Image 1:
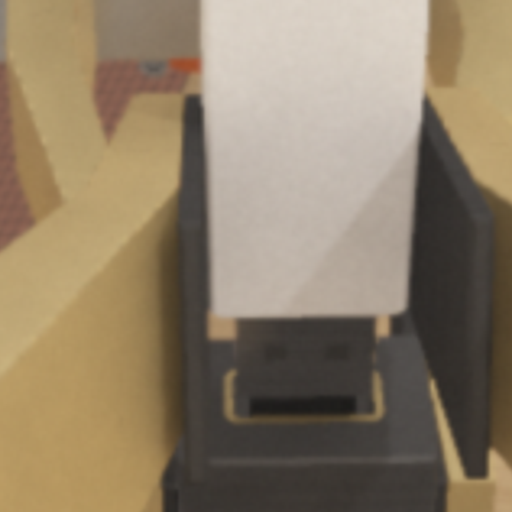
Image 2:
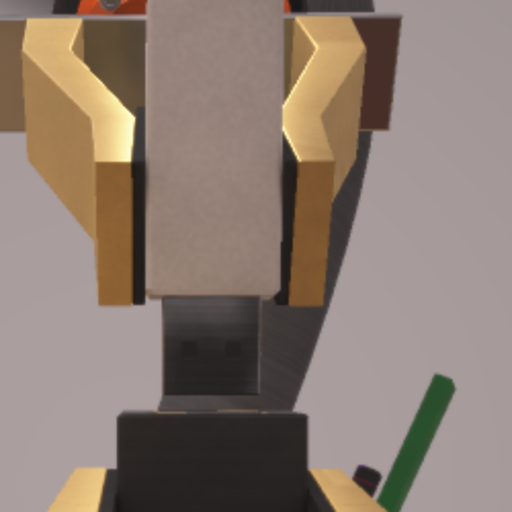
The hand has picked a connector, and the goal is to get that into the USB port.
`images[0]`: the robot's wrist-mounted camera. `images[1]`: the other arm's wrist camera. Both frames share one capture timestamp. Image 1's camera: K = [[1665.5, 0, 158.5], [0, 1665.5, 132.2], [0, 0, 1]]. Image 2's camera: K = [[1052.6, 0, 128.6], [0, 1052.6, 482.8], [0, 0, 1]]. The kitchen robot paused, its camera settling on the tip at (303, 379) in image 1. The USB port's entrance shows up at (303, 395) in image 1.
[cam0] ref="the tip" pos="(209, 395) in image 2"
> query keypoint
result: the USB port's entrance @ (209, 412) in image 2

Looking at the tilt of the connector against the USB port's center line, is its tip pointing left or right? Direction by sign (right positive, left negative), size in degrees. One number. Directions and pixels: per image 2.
0
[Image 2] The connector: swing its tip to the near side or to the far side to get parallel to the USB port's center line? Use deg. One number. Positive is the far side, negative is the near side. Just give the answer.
0
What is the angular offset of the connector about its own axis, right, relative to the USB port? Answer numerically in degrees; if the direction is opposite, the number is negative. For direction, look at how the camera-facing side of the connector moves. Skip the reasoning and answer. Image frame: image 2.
0
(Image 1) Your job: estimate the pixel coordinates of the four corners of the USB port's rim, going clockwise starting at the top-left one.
(231, 375), (371, 373), (376, 415), (233, 417)
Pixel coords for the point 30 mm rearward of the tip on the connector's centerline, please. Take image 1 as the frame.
(308, 109)
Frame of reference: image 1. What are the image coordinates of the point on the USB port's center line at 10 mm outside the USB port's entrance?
(304, 314)
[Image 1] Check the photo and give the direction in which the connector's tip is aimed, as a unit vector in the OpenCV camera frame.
[0.04, 0.78, 0.62]
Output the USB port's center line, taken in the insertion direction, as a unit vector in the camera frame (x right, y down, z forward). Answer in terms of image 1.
[0.04, 0.78, 0.62]
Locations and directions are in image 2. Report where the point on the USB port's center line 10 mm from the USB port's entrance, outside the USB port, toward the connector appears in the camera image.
(210, 330)
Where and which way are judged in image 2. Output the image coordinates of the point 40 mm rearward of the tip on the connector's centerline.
(212, 61)
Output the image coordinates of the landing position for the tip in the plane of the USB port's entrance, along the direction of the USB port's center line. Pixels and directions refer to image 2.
(209, 412)
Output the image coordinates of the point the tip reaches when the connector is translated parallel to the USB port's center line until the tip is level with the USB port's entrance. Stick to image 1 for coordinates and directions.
(303, 395)
